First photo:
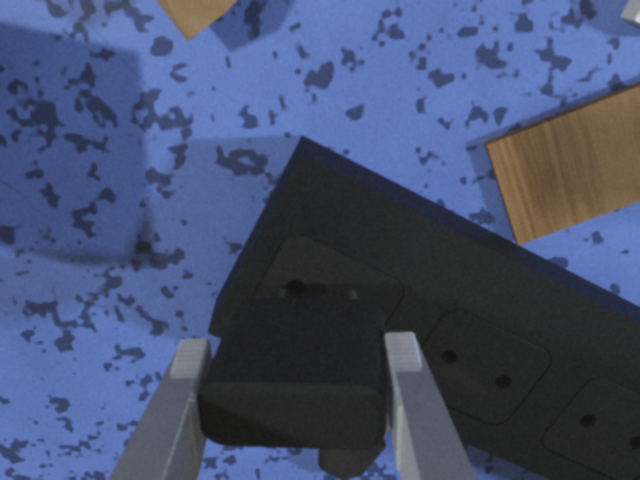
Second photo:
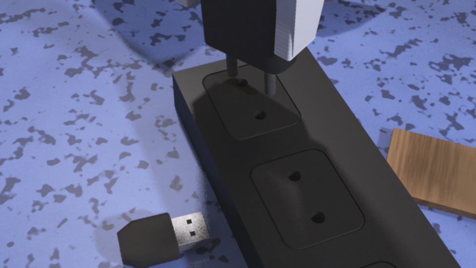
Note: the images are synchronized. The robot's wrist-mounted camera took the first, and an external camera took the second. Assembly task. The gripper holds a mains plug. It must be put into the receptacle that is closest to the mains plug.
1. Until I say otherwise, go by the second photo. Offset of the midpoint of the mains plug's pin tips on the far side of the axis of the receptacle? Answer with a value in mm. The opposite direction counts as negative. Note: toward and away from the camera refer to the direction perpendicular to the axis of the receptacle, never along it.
5.1

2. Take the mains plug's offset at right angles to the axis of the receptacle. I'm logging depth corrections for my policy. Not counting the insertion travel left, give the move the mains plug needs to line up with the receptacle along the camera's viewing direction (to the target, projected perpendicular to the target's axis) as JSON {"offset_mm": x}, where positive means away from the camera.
{"offset_mm": -5.1}

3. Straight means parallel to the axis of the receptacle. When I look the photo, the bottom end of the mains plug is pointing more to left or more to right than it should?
right

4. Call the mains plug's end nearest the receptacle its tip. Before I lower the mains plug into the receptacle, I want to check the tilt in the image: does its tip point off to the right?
Yes

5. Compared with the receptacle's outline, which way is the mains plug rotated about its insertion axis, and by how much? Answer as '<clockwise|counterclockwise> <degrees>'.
counterclockwise 29

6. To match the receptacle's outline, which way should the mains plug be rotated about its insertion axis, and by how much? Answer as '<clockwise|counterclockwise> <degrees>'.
clockwise 29

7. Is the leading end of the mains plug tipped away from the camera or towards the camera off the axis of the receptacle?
Towards
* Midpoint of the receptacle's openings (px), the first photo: [325, 301]
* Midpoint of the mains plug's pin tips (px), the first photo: [314, 294]
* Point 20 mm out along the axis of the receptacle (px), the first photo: [327, 338]
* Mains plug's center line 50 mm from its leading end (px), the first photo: [292, 406]
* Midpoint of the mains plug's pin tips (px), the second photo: [251, 83]
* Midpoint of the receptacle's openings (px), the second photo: [250, 98]
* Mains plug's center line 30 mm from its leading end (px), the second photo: [248, 20]
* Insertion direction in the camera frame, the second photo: [-0.02, 0.66, 0.75]
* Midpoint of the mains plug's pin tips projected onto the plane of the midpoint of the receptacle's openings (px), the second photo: [250, 89]
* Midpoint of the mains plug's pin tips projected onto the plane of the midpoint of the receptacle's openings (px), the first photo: [314, 288]

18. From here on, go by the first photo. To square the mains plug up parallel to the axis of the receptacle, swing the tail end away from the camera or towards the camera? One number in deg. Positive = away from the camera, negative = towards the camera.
1
